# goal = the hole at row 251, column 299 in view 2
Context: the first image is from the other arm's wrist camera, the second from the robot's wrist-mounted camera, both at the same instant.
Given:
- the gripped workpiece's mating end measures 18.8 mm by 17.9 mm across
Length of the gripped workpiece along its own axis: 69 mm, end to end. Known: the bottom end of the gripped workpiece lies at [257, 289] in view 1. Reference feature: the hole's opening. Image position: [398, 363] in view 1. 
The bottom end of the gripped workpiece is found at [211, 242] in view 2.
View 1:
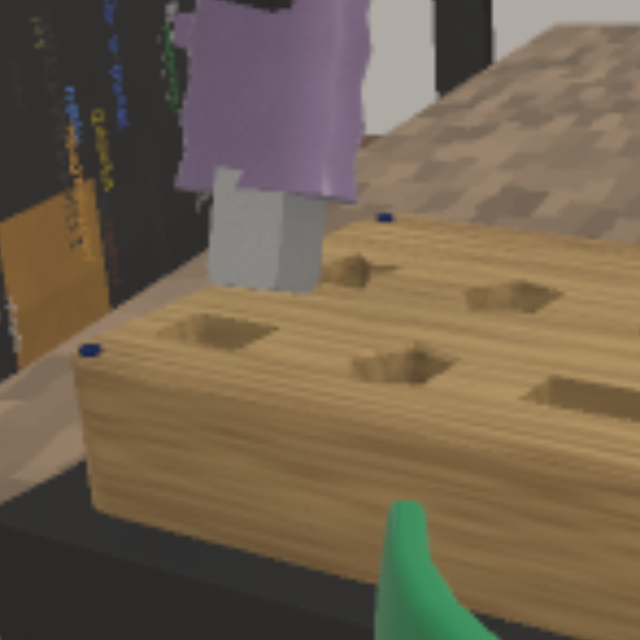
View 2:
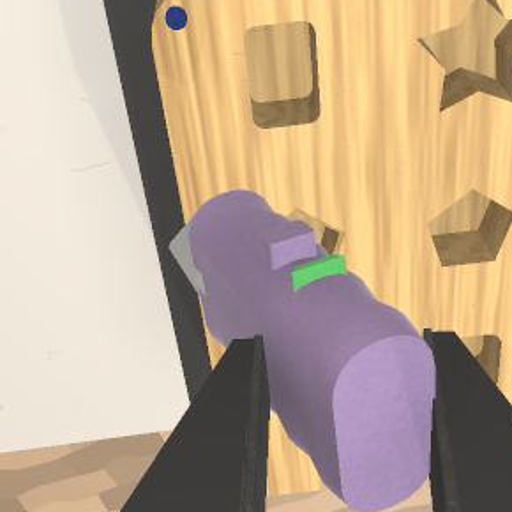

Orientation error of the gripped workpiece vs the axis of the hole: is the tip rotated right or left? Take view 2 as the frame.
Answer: Left
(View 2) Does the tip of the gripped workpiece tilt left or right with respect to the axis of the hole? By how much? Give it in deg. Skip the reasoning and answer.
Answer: Left, 21°
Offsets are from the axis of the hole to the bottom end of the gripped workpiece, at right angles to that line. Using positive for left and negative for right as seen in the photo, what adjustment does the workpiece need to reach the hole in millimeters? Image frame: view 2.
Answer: -18.4 mm
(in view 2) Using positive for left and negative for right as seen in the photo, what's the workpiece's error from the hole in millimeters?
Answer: +18.4 mm
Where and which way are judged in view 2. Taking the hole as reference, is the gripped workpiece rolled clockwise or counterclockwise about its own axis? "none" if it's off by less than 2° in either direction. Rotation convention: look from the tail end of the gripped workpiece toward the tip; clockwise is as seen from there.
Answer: none
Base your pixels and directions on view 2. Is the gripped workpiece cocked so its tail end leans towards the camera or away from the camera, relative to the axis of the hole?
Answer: Towards
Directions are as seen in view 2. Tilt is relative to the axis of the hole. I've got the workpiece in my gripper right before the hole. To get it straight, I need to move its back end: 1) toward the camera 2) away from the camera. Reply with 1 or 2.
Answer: 2
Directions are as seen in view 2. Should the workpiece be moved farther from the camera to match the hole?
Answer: Yes
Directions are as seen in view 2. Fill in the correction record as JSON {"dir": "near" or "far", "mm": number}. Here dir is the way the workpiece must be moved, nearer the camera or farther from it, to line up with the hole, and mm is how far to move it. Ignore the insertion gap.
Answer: {"dir": "far", "mm": 13.9}
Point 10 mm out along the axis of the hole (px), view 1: [394, 308]
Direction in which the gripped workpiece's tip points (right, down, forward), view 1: [-0.09, 0.99, 0.06]
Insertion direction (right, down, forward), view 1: [0.04, 0.92, 0.39]
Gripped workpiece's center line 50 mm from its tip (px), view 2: [324, 362]
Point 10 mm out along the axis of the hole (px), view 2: [303, 274]
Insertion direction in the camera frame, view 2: [-0.07, -0.62, 0.78]
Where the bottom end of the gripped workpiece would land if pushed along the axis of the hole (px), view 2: [211, 204]
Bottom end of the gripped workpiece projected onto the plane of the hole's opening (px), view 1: [266, 385]
